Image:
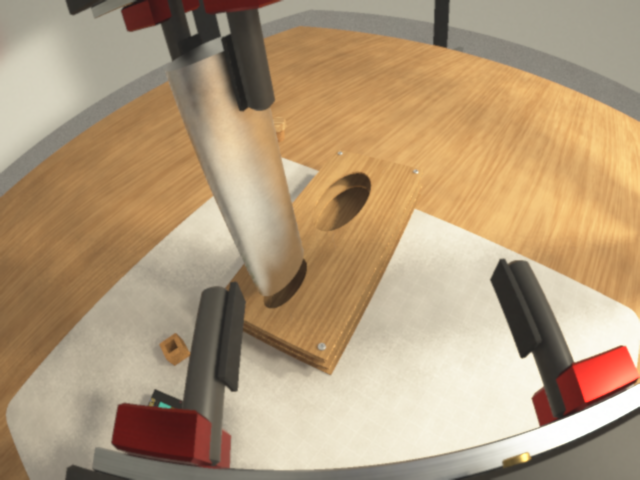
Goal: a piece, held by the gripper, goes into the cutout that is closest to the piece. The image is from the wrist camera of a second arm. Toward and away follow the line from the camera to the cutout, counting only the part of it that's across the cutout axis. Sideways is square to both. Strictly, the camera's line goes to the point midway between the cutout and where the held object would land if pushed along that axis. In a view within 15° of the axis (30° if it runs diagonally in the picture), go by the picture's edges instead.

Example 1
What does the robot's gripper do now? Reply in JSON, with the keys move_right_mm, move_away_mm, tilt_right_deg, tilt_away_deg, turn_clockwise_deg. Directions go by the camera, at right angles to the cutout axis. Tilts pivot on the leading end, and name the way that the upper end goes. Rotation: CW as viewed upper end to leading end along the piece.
{"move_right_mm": -0.1, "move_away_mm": 0.0, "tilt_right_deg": 0, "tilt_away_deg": 0, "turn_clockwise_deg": 0}
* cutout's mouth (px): (285,281)
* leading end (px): (280,268)
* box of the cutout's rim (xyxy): [262, 257, 307, 308]
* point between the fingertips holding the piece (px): (227,103)
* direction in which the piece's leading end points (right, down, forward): [0.09, 0.66, 0.75]
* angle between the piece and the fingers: 0°
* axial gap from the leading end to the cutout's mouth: 0.0137 m
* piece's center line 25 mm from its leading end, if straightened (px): (270,240)
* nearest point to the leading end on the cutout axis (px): (280,268)
